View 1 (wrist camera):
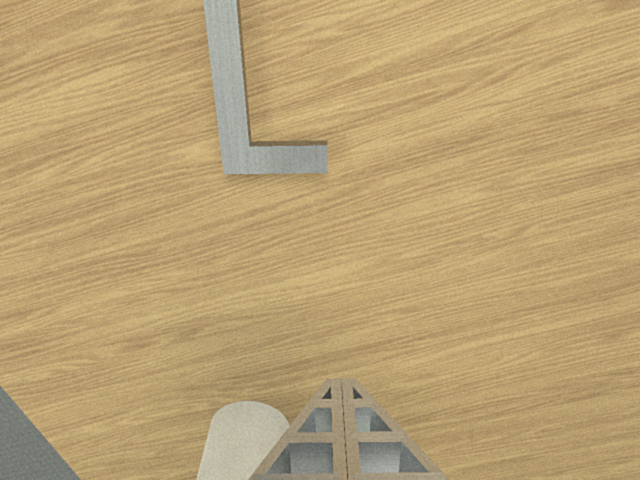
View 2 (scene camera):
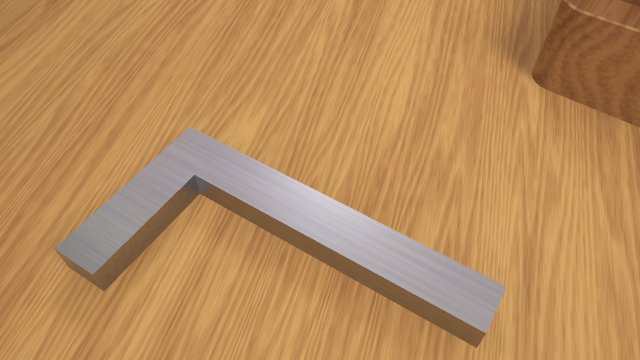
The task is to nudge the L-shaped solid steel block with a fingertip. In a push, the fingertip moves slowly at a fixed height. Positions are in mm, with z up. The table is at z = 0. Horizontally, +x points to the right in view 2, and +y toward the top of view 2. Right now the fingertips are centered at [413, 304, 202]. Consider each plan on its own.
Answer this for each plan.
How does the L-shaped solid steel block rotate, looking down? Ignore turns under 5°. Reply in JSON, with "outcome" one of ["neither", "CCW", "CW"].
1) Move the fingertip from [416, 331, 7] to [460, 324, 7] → {"outcome": "neither"}
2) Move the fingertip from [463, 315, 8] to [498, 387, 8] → {"outcome": "CW"}
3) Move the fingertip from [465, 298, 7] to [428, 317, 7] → {"outcome": "CW"}
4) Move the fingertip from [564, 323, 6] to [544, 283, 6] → {"outcome": "CW"}
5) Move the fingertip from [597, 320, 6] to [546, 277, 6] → {"outcome": "CW"}
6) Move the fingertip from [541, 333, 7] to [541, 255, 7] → {"outcome": "CW"}
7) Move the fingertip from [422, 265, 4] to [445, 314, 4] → {"outcome": "CW"}
